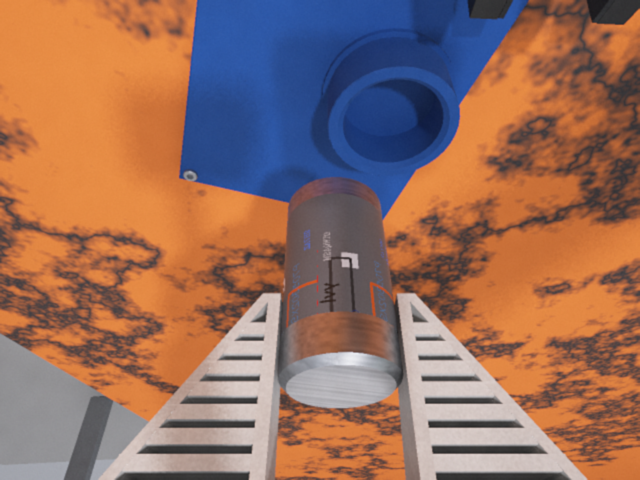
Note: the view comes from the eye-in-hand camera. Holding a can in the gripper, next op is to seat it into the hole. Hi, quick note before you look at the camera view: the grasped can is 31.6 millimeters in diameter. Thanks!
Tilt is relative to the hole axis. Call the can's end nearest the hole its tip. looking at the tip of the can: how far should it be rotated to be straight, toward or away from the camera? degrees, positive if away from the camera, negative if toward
-2°
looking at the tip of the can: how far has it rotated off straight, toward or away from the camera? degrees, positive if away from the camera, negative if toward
+2°
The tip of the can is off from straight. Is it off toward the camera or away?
away
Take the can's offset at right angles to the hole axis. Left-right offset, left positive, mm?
23.7 mm
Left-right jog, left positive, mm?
-23.7 mm
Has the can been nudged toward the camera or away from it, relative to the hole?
Away from it
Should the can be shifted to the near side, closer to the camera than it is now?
Yes
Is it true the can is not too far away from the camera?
No
